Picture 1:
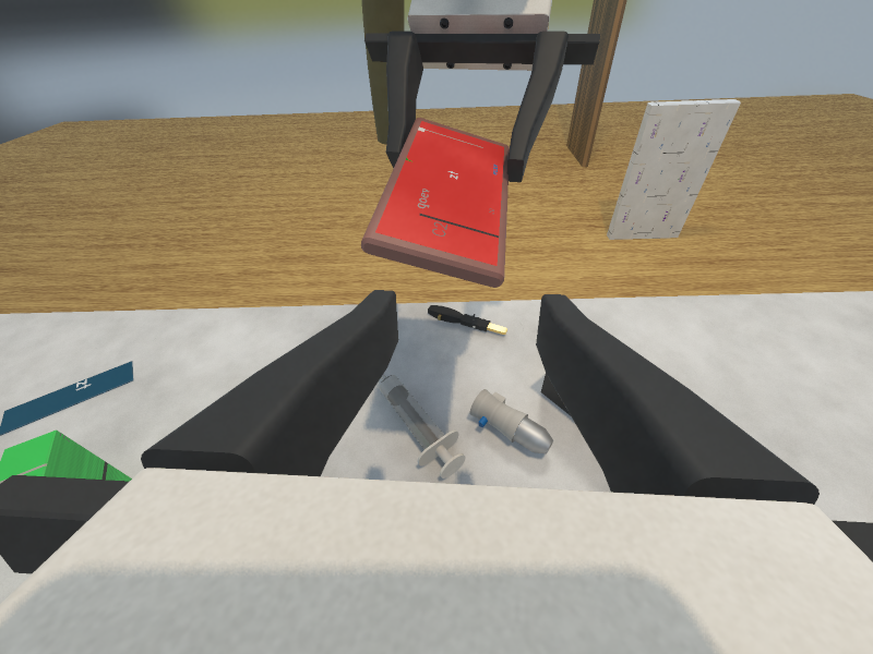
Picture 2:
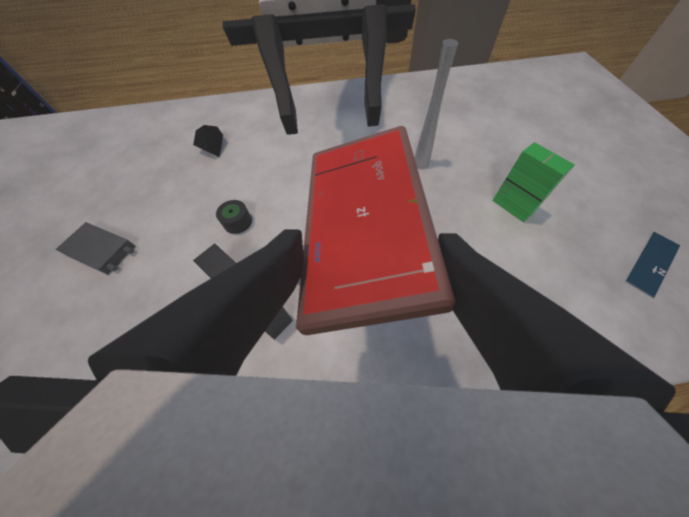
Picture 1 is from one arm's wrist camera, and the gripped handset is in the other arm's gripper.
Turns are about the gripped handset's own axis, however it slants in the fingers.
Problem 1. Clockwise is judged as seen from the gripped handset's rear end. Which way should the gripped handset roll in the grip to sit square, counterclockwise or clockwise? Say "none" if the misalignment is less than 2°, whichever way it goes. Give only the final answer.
clockwise
